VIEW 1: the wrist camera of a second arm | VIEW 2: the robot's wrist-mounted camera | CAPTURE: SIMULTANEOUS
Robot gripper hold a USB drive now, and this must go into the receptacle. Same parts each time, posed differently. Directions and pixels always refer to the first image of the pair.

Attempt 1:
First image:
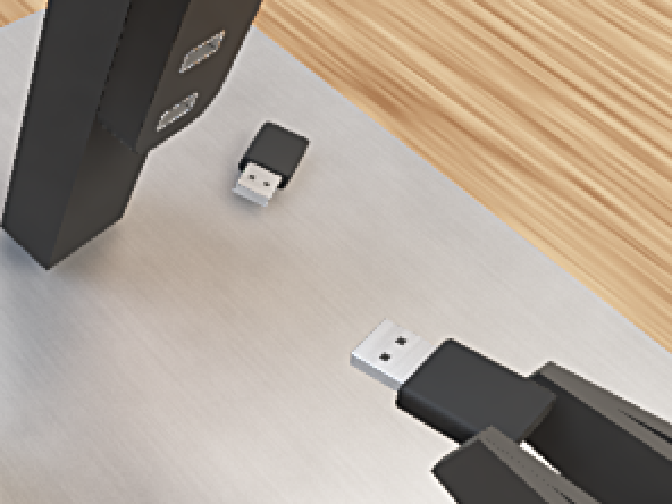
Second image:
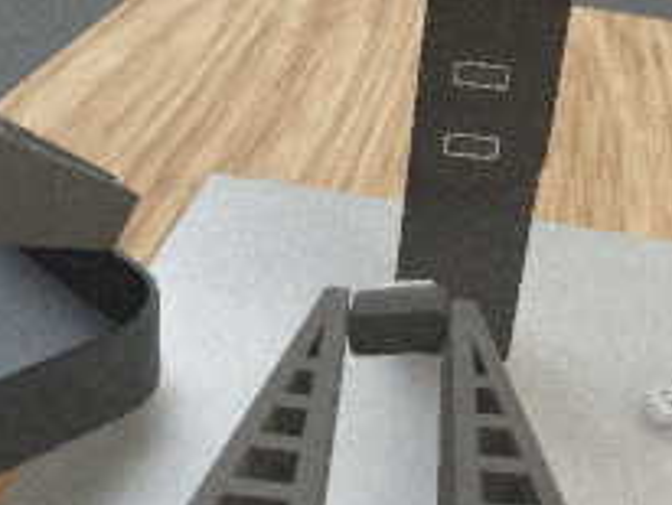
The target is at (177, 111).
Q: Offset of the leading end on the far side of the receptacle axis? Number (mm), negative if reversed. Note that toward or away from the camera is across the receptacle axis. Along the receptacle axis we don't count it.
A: -7
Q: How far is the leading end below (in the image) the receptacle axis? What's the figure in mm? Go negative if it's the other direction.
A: 14
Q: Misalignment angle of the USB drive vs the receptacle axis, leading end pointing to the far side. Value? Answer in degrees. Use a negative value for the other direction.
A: 14.4
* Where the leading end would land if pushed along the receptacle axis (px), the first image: (133, 149)

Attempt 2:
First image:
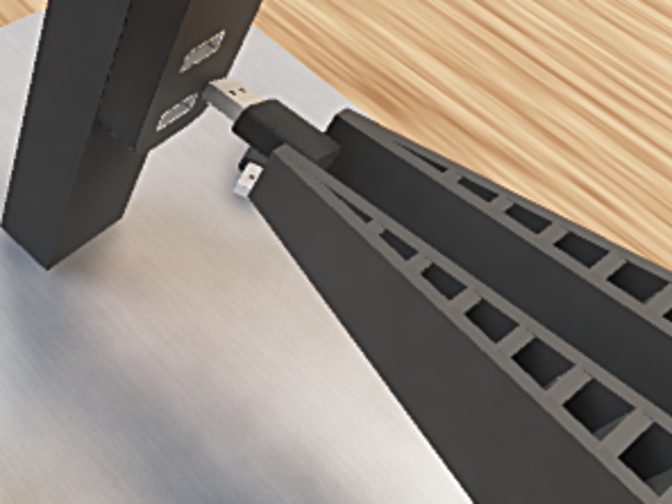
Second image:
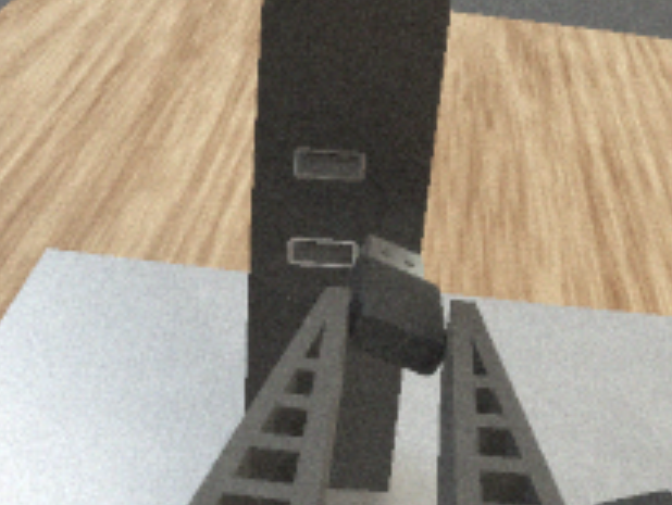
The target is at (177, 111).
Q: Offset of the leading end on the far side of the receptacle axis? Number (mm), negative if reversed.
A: 9
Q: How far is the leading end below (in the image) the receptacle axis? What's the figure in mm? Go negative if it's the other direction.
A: -10
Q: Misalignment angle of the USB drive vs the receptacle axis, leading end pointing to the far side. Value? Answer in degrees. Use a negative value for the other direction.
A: 0.0
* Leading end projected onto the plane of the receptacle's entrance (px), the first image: (213, 85)

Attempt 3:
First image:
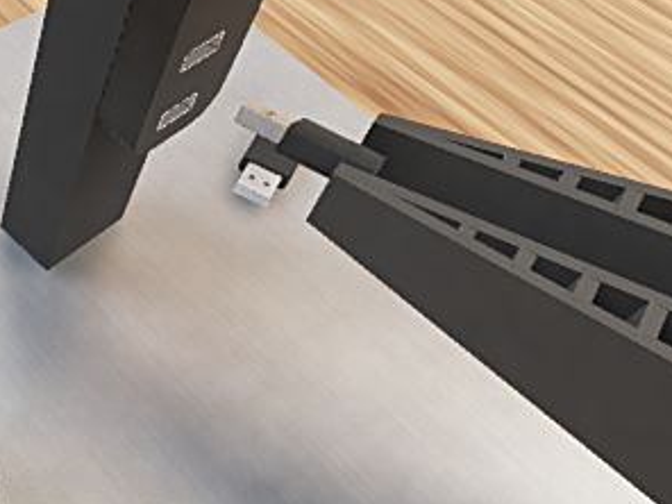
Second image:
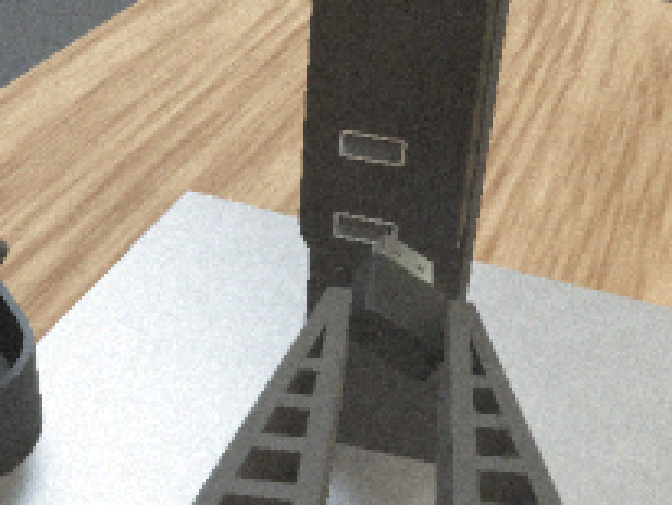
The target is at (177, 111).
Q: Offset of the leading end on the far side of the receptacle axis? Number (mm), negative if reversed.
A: 5
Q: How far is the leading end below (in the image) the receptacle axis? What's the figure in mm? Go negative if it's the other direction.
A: -10
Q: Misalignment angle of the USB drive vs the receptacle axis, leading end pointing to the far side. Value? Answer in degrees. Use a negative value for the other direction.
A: -4.6
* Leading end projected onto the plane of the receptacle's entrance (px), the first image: (208, 84)

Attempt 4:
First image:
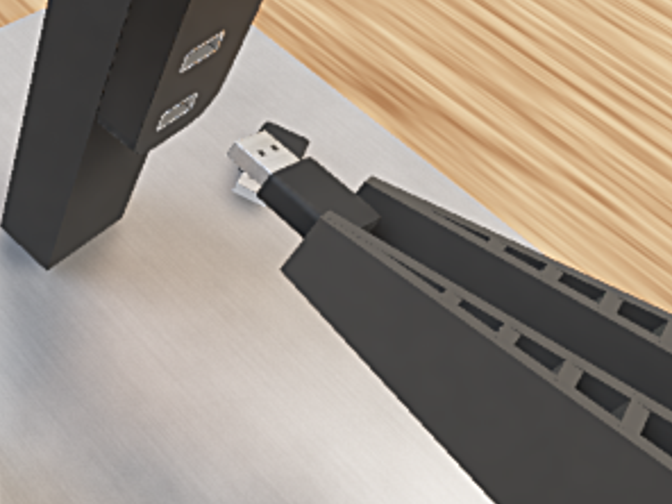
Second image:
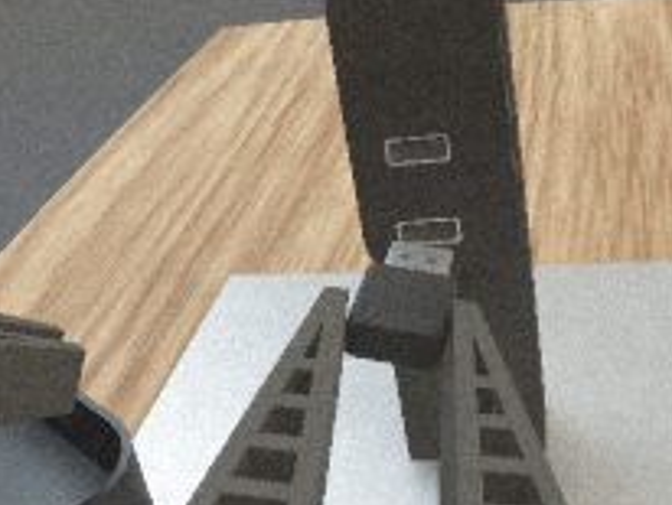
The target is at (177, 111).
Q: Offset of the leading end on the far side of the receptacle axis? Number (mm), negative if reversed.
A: -3
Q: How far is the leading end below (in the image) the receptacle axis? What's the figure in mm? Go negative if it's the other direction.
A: -4
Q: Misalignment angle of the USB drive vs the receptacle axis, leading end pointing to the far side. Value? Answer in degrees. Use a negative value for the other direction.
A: 3.6
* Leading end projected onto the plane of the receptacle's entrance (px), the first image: (184, 96)

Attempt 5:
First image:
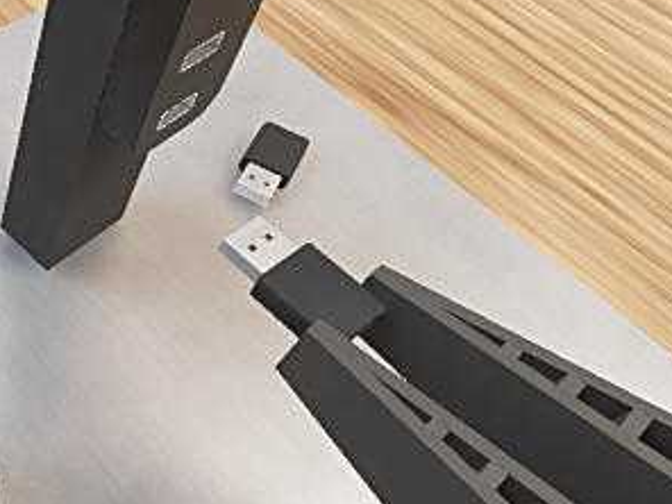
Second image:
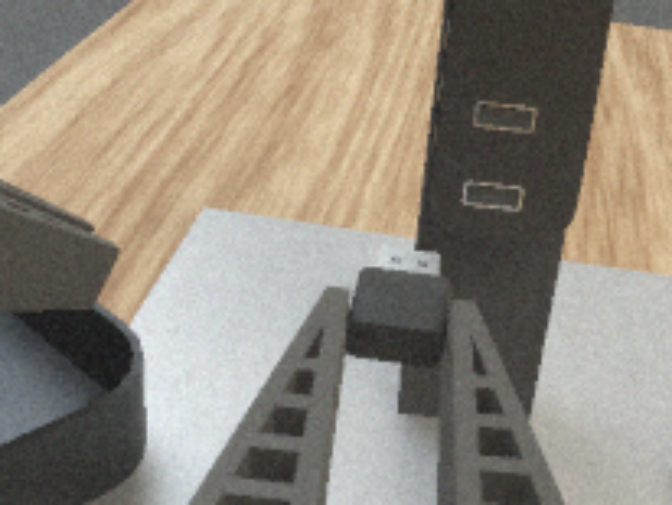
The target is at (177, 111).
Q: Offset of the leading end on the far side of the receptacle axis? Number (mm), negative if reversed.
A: -12
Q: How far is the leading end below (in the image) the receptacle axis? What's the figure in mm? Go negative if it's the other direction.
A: 13
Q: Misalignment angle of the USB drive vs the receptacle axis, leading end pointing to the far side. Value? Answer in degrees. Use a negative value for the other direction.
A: 3.6
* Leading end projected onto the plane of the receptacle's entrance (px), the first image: (128, 143)
